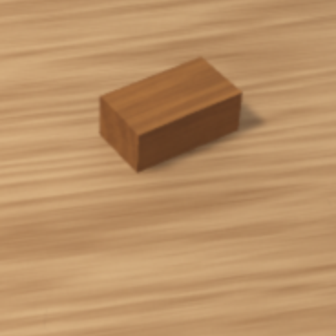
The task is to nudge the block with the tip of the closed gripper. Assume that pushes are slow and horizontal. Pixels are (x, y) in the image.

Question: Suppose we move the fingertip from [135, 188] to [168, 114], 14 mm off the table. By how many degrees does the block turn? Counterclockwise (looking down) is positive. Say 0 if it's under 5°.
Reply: -17
